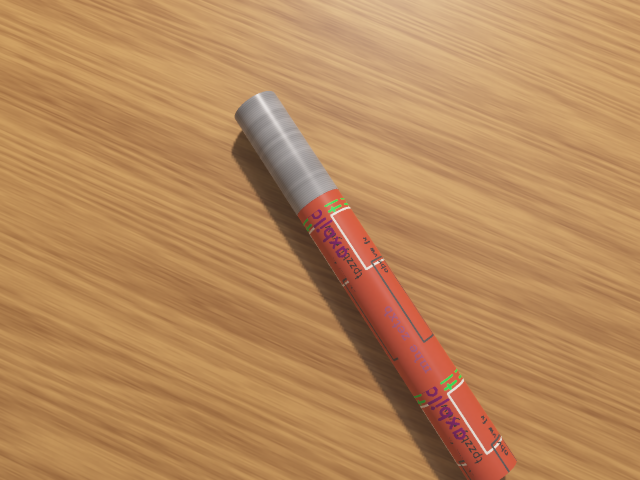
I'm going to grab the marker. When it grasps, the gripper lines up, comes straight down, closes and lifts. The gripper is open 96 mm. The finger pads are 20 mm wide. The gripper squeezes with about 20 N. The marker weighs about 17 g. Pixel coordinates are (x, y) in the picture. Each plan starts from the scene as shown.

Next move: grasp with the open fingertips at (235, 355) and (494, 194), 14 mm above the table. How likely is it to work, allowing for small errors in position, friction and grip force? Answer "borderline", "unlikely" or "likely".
unlikely

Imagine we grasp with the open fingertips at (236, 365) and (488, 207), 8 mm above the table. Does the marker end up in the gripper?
Yes

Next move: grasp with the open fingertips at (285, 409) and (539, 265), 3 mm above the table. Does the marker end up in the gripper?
Yes

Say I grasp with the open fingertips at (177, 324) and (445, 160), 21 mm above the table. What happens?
The fingers miss it, and close on air.

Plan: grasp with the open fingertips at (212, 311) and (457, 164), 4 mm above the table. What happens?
It's held firmly, and lifts cleanly.

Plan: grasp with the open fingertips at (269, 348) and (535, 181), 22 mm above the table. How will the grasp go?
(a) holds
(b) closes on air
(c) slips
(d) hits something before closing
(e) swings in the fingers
b
